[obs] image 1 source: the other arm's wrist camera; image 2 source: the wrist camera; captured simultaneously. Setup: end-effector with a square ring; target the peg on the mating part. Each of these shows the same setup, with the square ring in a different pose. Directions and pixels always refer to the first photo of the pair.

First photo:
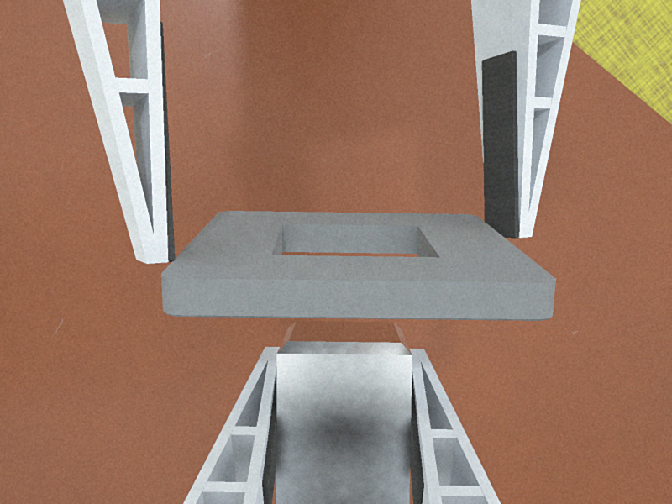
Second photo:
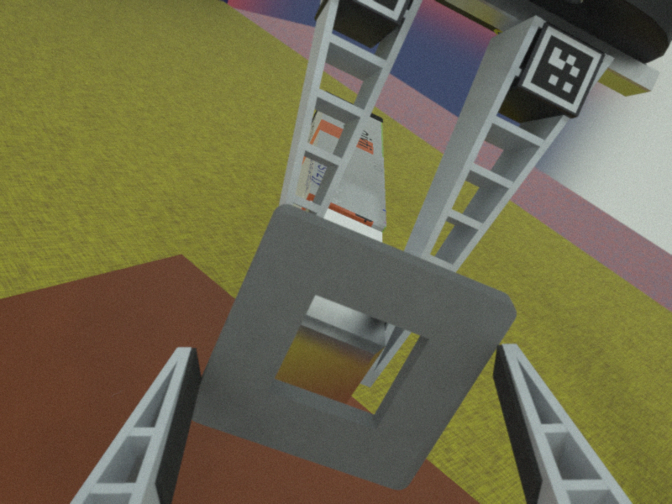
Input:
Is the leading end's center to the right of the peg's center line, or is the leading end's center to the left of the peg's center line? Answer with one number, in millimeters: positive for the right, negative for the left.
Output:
1
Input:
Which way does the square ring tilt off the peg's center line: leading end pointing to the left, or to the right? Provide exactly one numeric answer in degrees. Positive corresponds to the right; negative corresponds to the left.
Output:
-0.5
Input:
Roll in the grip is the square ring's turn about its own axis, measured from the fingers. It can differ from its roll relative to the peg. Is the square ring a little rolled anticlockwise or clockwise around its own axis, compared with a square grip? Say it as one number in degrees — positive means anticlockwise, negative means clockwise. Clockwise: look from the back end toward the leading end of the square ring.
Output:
-25.1
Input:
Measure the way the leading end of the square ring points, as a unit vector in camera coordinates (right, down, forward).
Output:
[-0.02, 0.97, 0.22]

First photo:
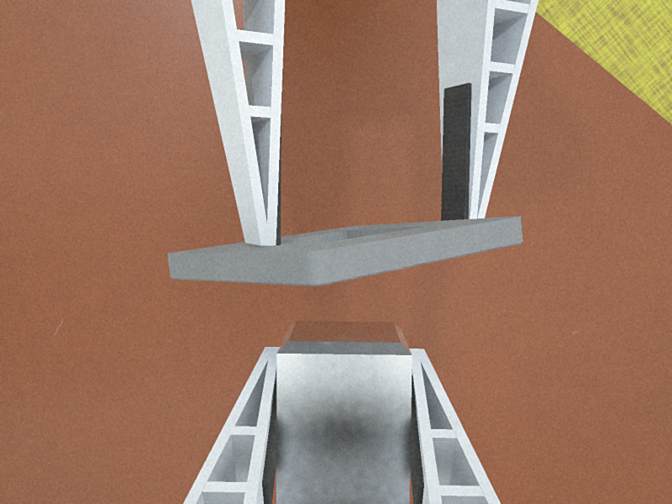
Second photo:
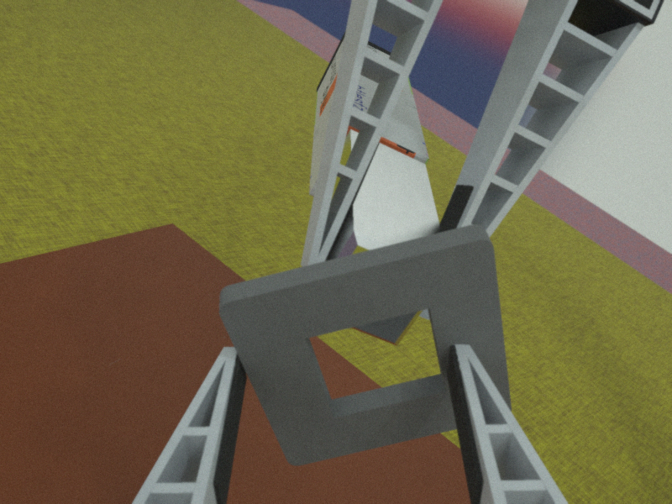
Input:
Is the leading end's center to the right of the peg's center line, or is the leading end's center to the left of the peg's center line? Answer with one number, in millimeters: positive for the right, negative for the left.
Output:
-1
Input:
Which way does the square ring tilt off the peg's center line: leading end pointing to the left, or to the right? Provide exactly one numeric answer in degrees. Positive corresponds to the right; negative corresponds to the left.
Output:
6.9
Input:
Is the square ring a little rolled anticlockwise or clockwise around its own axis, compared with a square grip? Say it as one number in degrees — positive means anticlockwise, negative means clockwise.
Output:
12.1
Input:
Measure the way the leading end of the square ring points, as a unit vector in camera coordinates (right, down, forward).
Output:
[0.11, 0.99, 0.08]

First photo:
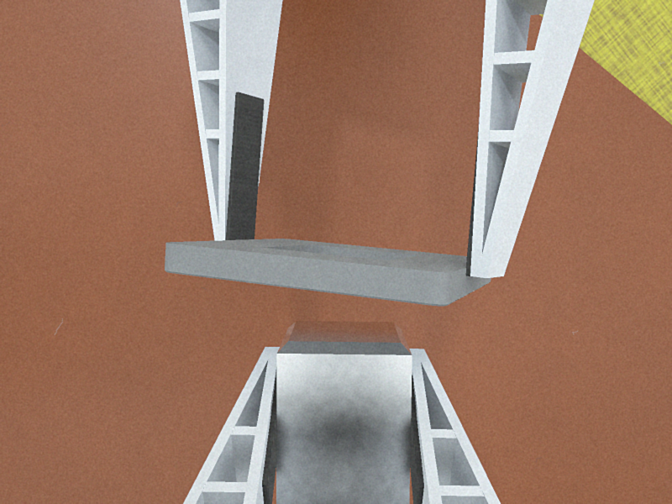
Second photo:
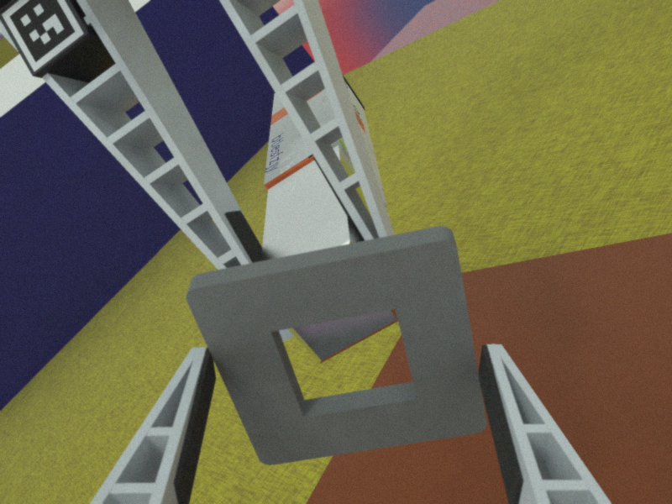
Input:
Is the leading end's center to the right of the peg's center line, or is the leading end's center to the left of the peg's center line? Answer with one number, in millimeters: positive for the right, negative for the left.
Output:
0
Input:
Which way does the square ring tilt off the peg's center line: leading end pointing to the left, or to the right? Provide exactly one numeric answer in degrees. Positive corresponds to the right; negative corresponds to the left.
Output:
-3.9
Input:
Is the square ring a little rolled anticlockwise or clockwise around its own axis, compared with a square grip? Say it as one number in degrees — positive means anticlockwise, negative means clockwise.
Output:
12.5
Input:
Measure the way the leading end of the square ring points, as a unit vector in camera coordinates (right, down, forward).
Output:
[-0.08, 0.99, 0.06]

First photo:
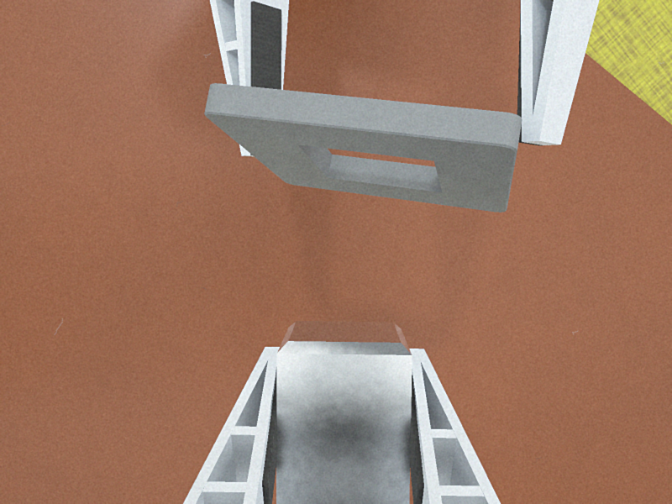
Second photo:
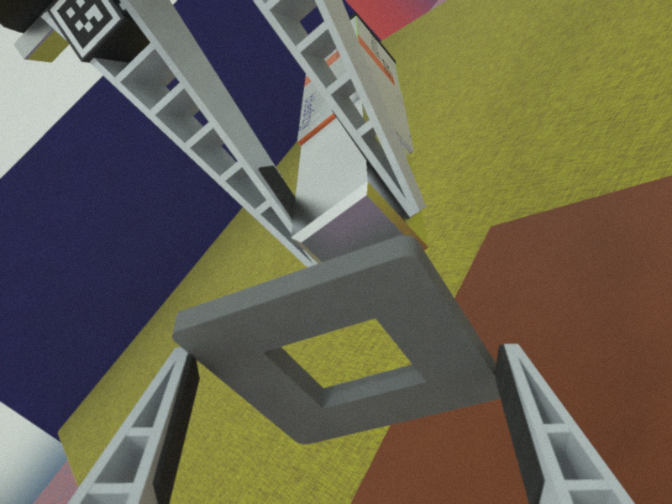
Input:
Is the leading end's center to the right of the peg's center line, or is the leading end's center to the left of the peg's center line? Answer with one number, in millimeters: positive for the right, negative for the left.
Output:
5
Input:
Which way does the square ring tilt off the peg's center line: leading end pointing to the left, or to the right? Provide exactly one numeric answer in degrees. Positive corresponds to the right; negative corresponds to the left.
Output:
-9.2
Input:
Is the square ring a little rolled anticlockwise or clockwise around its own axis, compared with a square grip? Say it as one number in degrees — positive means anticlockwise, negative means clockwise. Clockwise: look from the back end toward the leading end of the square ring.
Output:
27.0
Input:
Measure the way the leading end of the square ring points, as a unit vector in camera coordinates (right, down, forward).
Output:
[-0.18, 0.98, -0.10]
